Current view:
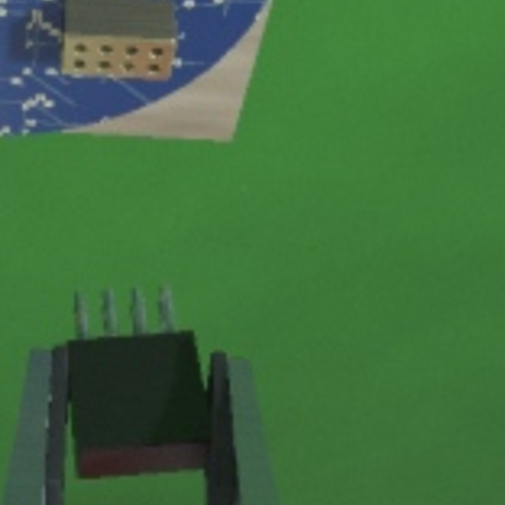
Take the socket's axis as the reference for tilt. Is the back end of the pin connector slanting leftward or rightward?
It slants rightward.

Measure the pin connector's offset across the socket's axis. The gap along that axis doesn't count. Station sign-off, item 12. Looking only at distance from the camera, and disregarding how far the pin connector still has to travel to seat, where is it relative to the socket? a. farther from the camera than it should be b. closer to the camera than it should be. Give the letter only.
a

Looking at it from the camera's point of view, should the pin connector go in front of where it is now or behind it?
front
